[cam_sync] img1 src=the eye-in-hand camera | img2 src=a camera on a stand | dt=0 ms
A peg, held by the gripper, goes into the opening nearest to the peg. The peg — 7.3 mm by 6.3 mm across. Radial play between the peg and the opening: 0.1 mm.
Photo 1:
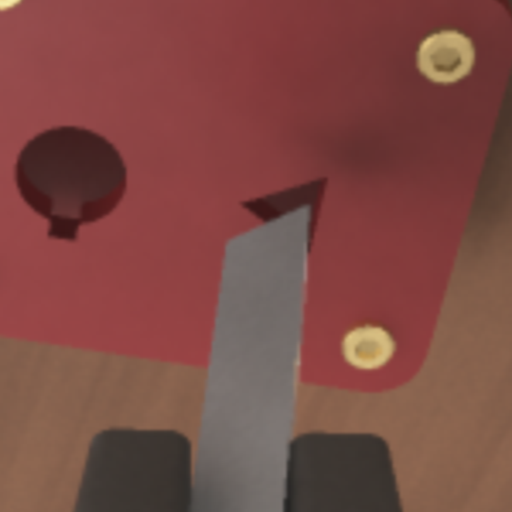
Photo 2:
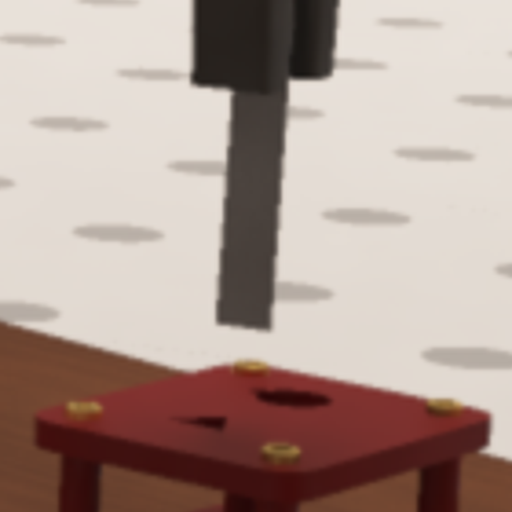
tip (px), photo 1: [280, 243]
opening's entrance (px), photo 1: [292, 212]
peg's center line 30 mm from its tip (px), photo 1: [255, 486]
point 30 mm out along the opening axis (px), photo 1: [295, 427]
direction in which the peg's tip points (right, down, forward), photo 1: [0.08, -0.64, 0.76]
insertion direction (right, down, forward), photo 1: [0.02, -0.63, 0.77]
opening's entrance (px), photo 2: [206, 422]
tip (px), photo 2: [250, 326]
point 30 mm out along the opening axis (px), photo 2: [219, 176]
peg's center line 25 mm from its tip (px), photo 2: [265, 118]
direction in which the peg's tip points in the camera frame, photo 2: [-0.05, 0.99, 0.13]
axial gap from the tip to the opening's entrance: 12.2 mm
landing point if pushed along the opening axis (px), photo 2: [244, 426]
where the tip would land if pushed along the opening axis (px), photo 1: [280, 164]
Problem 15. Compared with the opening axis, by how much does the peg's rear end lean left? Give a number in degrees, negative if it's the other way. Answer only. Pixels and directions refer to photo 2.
-1
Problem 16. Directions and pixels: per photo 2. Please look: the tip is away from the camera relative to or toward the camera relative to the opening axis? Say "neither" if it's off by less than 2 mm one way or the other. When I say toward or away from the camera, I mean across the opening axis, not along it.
neither
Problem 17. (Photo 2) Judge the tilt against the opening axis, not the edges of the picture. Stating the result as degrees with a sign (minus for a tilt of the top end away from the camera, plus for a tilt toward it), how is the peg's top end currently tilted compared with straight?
-3°
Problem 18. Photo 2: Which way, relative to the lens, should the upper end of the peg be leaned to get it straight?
Toward the lens
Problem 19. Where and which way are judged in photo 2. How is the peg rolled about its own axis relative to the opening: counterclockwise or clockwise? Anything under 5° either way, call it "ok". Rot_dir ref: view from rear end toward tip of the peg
counterclockwise
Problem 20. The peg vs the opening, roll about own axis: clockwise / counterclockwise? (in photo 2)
counterclockwise
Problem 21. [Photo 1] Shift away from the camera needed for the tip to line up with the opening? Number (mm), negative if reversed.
4.5
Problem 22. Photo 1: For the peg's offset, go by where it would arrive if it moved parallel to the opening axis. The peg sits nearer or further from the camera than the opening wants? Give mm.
Nearer, 4.5 mm.
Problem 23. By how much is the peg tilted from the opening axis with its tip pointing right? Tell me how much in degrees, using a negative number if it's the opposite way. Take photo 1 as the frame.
3
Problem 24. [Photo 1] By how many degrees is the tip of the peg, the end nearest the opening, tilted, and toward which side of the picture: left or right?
3° to the right
